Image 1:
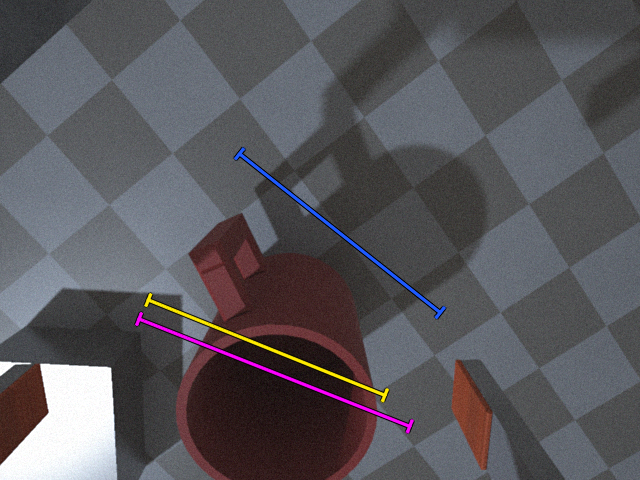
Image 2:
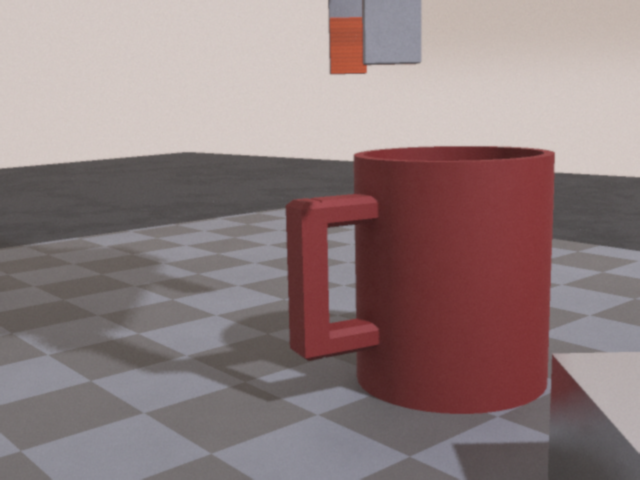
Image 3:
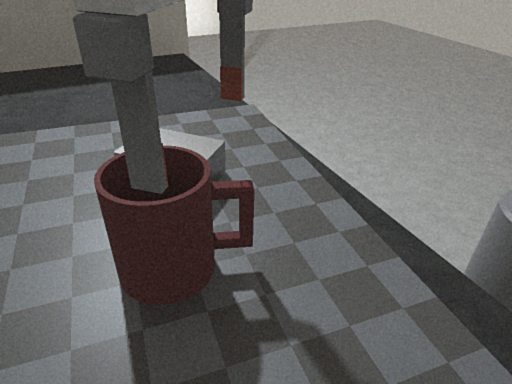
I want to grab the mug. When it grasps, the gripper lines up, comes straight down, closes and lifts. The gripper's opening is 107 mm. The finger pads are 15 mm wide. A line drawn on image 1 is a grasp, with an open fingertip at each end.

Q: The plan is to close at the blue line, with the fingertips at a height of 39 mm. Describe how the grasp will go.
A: The fingers miss it, and close on air.

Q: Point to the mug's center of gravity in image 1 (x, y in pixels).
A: [279, 337]
